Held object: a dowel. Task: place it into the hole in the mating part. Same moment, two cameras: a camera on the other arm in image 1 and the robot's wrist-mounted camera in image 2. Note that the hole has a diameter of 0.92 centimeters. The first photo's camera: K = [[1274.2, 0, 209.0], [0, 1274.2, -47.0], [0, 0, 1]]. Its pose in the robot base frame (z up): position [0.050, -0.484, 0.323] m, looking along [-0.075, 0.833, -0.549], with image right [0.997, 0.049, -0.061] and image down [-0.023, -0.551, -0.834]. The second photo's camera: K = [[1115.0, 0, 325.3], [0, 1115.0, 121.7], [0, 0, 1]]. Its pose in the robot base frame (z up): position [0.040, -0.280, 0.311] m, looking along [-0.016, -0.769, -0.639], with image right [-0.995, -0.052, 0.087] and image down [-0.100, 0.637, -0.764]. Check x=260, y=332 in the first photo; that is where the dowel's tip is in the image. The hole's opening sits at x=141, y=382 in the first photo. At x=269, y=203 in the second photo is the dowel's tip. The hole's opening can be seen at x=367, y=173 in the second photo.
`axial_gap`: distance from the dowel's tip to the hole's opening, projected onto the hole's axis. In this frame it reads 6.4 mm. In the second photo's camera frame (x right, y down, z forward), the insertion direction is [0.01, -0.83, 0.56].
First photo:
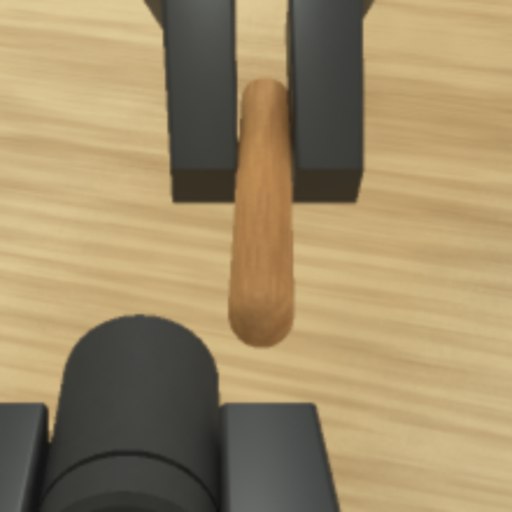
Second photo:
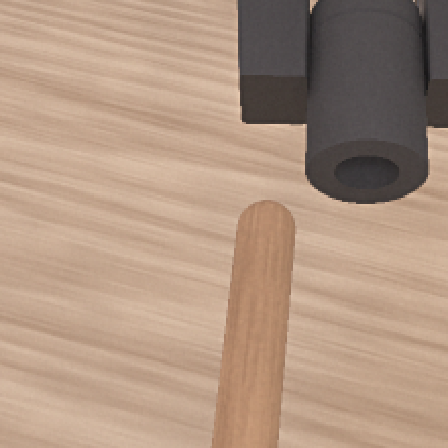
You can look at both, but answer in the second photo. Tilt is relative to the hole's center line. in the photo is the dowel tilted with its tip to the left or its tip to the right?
right
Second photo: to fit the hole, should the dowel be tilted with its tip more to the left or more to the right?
left
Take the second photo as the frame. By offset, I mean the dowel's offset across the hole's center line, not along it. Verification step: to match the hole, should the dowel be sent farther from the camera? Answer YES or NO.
YES
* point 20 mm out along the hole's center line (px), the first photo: x=149, y=282
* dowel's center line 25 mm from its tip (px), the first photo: x=262, y=222
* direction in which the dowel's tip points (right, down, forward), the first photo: [-0.05, 0.29, -0.95]
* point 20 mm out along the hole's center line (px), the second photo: x=368, y=306
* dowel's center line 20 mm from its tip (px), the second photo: x=254, y=345
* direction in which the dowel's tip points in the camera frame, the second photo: [0.06, -0.83, 0.56]
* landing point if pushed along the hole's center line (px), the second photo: x=270, y=163
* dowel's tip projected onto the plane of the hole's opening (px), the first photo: x=262, y=366
